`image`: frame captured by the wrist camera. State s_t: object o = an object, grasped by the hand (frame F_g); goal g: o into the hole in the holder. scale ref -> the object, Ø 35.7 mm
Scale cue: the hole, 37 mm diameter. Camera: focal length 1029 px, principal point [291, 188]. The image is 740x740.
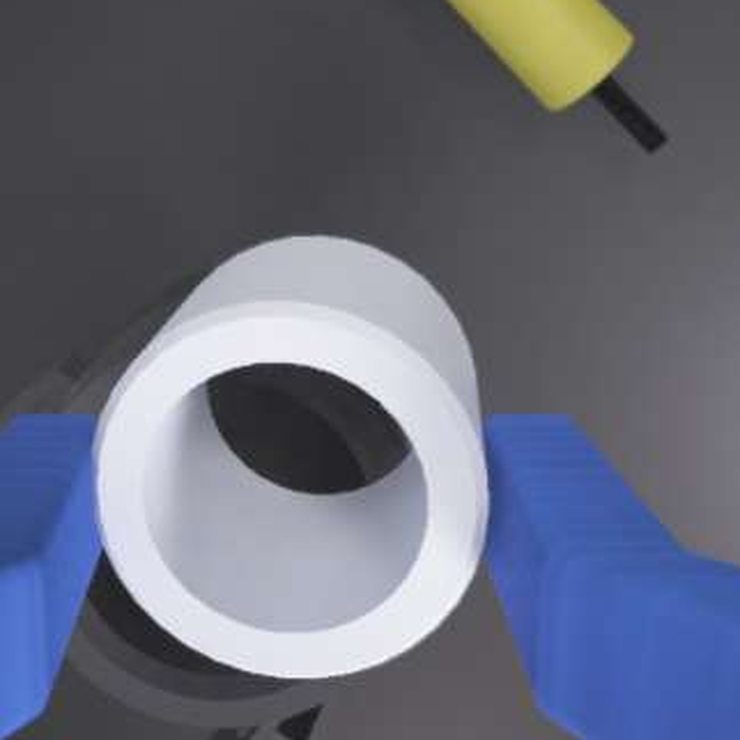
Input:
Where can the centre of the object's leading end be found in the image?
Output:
[316, 389]
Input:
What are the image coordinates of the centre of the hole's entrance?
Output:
[219, 536]
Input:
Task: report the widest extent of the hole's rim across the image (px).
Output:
312
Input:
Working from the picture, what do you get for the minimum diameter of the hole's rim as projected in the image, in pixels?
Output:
298
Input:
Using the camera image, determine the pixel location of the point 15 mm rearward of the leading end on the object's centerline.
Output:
[299, 444]
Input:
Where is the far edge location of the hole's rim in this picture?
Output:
[204, 683]
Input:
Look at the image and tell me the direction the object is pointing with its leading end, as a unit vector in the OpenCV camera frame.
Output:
[0.13, -0.17, 0.98]
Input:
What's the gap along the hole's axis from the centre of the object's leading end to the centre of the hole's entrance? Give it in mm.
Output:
2.9 mm
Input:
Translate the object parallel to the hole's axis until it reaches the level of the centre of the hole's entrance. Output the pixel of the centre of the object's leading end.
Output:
[316, 382]
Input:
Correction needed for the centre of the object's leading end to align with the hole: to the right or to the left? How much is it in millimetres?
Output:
9.3 mm left
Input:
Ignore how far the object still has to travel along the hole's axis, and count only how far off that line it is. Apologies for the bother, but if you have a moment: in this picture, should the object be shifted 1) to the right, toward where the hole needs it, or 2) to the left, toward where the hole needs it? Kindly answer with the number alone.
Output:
2
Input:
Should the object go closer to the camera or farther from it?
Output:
Farther
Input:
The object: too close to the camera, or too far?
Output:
Too close
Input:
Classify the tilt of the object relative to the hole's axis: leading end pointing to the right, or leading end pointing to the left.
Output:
Right
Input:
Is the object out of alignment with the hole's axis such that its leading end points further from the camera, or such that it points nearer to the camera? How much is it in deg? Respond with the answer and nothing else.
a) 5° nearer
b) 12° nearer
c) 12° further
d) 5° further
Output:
a
